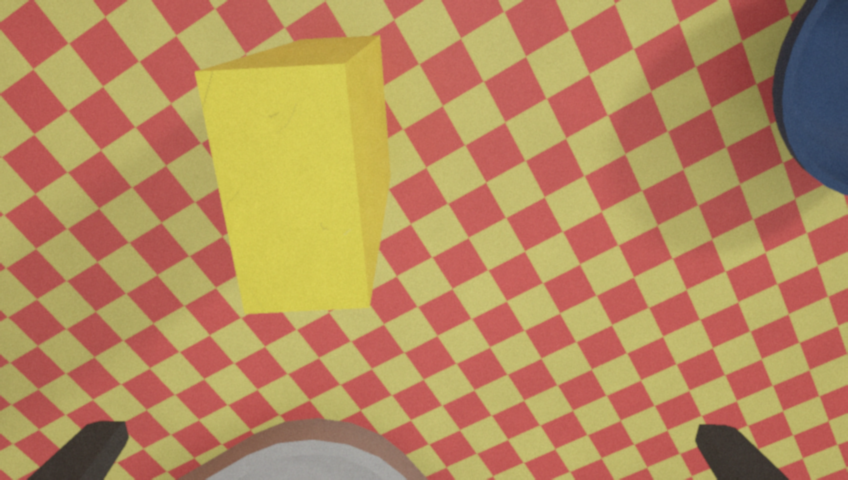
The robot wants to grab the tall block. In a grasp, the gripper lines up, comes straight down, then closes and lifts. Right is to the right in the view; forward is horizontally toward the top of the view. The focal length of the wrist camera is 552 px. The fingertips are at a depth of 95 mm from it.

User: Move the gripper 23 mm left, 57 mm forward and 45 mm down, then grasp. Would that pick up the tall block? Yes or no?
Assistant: Yes

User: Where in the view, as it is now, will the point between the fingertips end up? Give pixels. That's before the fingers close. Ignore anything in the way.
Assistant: (303, 59)

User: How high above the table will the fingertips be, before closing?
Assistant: 74 mm
